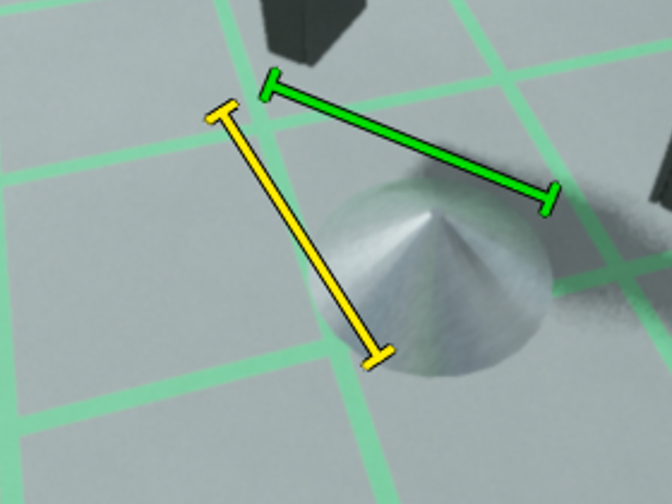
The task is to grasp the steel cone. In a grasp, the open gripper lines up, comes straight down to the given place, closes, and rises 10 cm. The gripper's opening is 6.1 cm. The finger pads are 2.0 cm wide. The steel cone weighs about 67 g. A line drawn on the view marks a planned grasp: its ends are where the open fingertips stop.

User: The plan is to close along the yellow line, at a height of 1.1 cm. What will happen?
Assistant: The fingers miss it, and close on air.
